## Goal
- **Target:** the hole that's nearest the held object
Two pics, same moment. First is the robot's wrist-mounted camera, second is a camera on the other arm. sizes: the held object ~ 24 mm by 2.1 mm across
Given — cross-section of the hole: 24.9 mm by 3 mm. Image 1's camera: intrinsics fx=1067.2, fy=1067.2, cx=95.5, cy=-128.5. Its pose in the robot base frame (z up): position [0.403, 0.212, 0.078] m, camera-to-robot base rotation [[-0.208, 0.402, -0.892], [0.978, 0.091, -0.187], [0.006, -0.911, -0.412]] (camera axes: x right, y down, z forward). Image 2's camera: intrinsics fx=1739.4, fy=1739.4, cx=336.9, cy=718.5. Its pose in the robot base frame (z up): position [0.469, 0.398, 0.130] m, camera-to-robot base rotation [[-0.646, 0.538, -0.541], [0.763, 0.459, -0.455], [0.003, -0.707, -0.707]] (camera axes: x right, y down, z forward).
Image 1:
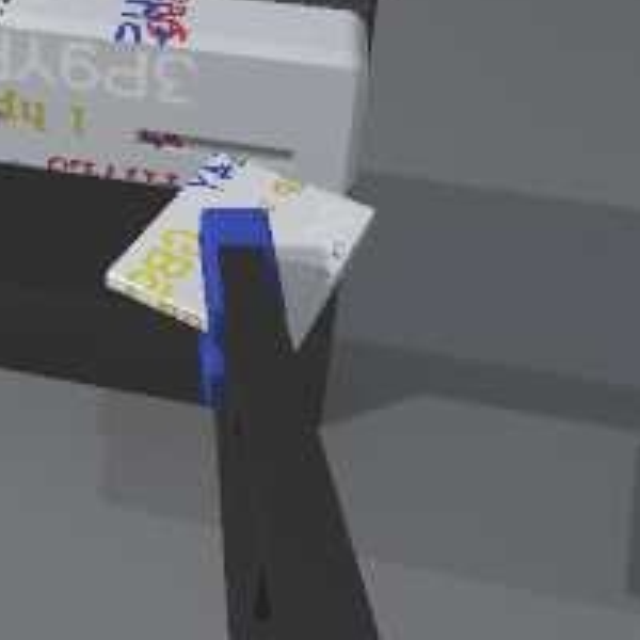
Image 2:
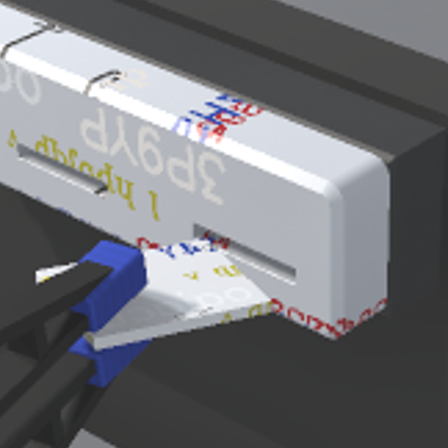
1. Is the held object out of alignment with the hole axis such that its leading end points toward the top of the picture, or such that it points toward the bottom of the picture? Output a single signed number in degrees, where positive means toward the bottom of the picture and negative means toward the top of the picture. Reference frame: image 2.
17

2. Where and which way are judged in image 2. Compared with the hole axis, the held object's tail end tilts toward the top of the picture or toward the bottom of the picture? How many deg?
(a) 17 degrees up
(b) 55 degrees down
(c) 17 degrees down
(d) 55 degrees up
a

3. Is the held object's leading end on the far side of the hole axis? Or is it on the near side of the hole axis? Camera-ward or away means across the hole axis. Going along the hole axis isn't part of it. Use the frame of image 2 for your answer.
Near side

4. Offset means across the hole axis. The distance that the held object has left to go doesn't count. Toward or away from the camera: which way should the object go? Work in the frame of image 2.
Away from the camera

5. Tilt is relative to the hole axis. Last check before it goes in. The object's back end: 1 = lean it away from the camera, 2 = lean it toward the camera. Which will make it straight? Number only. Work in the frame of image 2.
2

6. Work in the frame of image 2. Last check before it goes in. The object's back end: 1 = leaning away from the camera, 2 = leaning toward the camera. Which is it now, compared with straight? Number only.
1

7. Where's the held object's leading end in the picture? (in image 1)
(293, 184)

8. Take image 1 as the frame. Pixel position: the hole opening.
(214, 148)

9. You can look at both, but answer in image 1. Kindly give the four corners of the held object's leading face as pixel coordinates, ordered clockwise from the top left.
(218, 150), (376, 208), (374, 221), (217, 162)

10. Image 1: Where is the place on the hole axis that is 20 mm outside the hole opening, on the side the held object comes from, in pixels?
(199, 236)

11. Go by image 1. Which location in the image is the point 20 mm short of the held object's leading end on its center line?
(234, 262)

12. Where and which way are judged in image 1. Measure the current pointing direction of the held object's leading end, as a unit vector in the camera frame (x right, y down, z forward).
[0.53, -0.27, 0.81]

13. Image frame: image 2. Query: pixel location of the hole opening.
(243, 253)

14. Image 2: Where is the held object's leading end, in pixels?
(238, 274)

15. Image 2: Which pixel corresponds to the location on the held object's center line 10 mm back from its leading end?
(186, 285)

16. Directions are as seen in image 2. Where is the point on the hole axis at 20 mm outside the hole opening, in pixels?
(165, 298)

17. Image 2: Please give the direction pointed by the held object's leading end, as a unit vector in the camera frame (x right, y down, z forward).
[0.86, -0.29, 0.41]

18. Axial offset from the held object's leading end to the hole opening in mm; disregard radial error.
14.5 mm

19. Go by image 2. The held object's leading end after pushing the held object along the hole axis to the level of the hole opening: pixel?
(295, 241)

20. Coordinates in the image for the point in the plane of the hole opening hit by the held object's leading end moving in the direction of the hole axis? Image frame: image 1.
(297, 123)

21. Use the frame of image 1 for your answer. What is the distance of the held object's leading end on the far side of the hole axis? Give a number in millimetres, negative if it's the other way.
-7.5
